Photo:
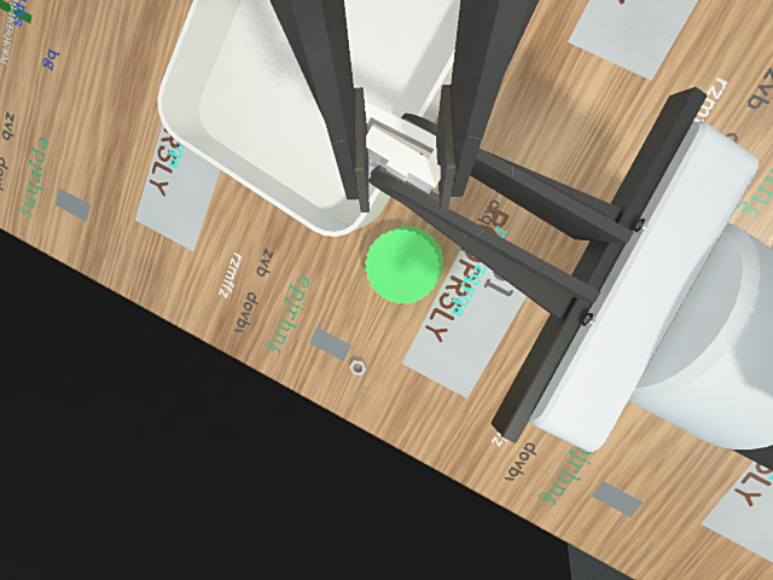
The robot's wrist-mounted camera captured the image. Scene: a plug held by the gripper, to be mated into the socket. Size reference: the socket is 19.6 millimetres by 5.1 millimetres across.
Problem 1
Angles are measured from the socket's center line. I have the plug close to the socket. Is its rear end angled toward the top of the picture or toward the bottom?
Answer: Bottom
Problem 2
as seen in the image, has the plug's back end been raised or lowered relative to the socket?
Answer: it's been lowered.
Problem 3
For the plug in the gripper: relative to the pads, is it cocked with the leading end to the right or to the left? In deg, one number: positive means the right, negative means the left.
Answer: 0
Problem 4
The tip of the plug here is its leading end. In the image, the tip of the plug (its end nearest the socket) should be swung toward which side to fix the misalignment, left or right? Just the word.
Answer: right
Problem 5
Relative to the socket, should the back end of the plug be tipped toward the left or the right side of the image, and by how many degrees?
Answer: Toward the left side, 4 degrees
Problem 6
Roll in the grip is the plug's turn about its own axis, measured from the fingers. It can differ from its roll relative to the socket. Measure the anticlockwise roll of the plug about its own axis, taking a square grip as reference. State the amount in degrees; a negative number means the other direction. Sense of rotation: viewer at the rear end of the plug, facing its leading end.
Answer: -32
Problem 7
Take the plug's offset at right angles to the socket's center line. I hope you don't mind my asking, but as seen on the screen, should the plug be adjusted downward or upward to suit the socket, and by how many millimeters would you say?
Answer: Upward, 8.0 mm
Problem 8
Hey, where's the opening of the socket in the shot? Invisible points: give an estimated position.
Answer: (398, 141)
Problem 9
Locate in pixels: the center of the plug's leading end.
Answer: (402, 168)
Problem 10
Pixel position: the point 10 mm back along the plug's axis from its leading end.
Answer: (403, 161)
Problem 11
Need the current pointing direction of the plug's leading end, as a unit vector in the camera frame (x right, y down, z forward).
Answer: [0.01, -0.06, 1.00]
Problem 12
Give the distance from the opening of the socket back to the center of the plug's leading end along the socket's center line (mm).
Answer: 2.0
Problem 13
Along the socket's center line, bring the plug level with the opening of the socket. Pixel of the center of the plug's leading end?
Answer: (403, 170)
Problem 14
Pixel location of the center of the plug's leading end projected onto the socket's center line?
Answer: (397, 139)
